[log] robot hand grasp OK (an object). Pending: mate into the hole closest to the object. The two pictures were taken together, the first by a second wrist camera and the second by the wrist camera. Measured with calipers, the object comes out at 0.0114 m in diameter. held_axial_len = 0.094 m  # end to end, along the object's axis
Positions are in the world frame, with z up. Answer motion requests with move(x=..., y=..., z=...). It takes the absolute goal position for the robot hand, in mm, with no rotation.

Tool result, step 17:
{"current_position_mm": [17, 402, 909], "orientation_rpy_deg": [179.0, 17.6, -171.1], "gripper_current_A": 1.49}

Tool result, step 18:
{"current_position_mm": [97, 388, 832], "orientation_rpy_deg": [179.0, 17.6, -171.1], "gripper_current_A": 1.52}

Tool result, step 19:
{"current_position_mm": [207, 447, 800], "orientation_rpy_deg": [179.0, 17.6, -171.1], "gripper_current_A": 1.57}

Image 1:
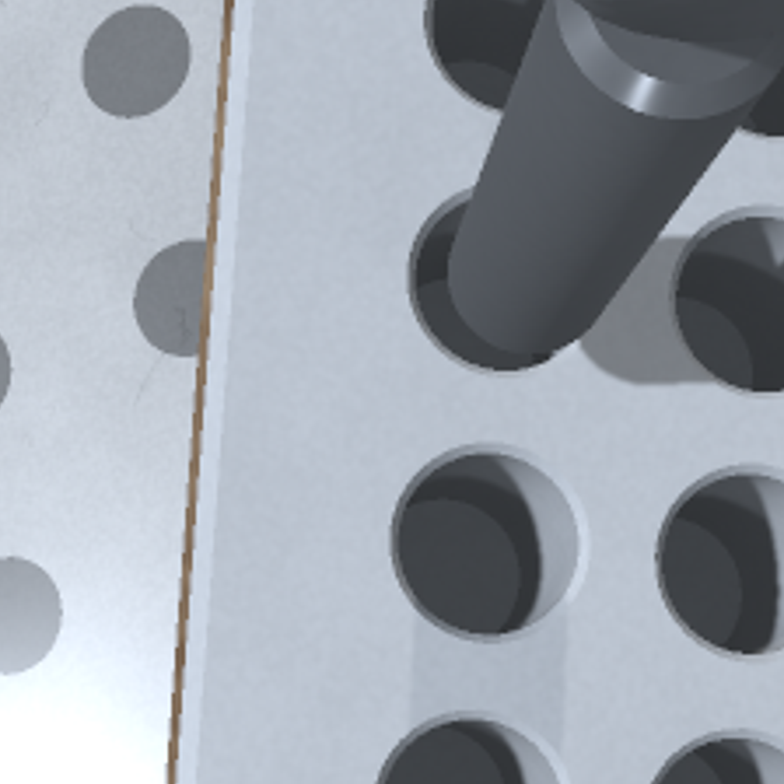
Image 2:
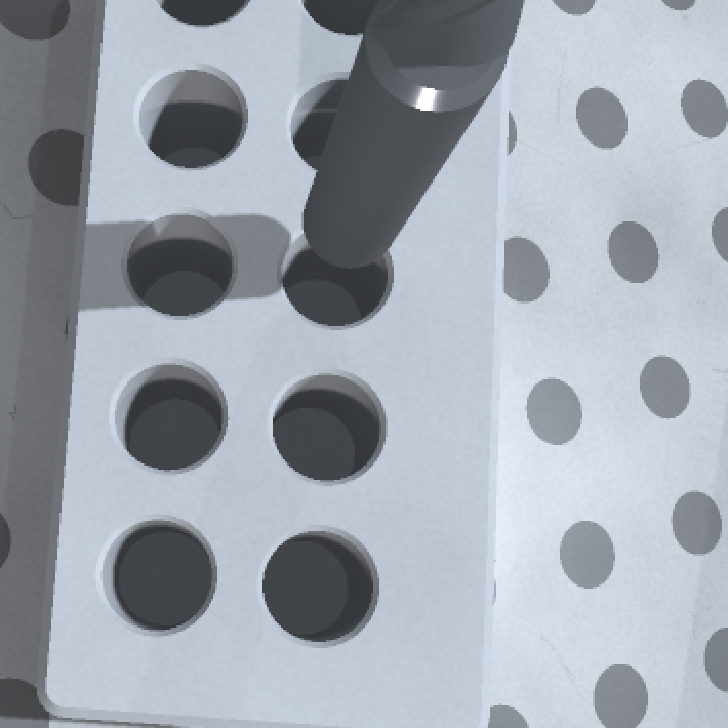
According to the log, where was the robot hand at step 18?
[97, 388, 832]
